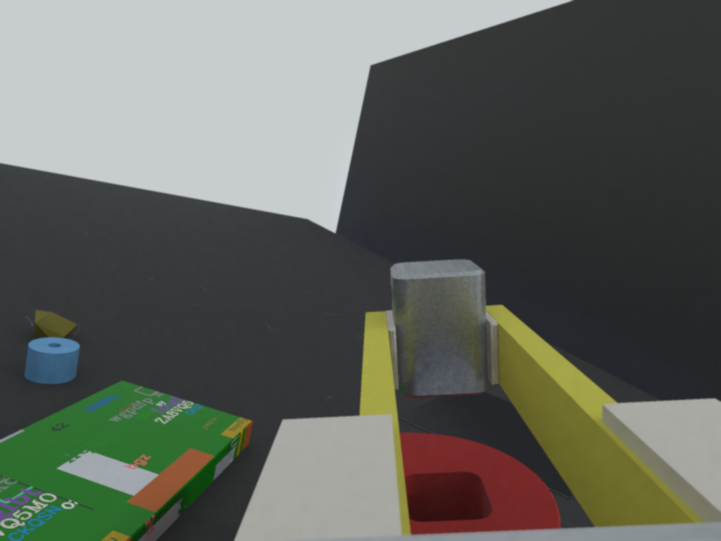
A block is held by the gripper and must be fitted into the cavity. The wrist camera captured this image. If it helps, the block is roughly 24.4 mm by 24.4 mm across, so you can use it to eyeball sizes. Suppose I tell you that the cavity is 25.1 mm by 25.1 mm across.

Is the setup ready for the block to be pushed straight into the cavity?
Yes. It's lined up and straight, so push it straight in.
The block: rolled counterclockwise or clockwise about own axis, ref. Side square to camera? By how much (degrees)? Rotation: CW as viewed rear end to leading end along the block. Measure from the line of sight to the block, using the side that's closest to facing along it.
counterclockwise, 6 degrees
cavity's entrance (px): [444, 494]
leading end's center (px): [439, 381]
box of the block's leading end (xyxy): [398, 366, 487, 398]
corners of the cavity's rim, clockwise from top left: [399, 474], [478, 470], [496, 518], [404, 522]
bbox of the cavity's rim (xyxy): [399, 470, 496, 522]
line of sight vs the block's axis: 69 degrees
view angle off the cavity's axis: 58 degrees
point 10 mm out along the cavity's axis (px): [443, 463]
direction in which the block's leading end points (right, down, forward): [0.06, 0.99, 0.15]
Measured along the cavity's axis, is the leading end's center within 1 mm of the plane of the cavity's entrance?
no
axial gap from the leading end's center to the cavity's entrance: 35.1 mm
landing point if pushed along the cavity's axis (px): [444, 494]
